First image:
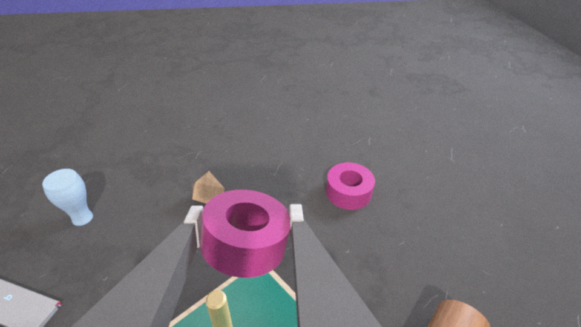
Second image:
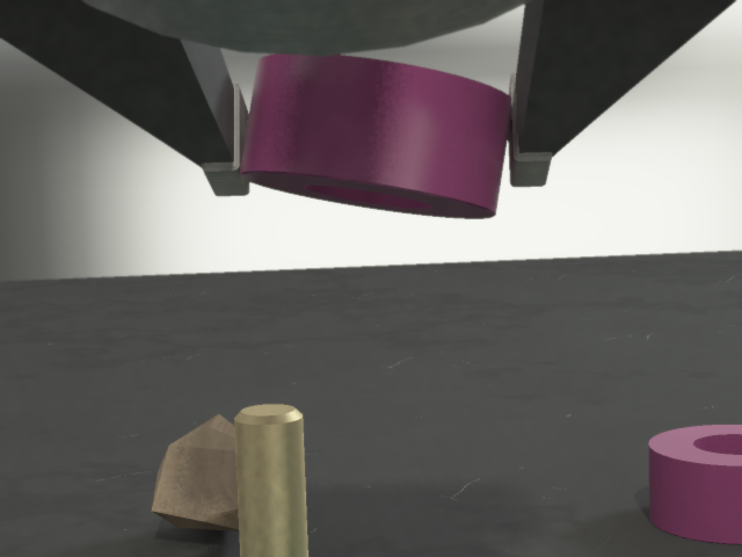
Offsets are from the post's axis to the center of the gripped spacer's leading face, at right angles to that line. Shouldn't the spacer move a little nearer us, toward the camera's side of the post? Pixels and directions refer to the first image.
Yes
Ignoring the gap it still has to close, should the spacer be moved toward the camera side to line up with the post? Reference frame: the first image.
Yes
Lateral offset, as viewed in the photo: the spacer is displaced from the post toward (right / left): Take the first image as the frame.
Right
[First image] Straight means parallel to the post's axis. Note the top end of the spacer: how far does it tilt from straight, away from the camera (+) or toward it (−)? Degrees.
7.5°
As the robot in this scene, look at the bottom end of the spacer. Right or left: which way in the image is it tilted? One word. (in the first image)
left
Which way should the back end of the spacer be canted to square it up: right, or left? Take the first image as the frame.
It should be canted left.
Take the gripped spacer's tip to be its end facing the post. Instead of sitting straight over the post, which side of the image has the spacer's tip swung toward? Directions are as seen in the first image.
Left
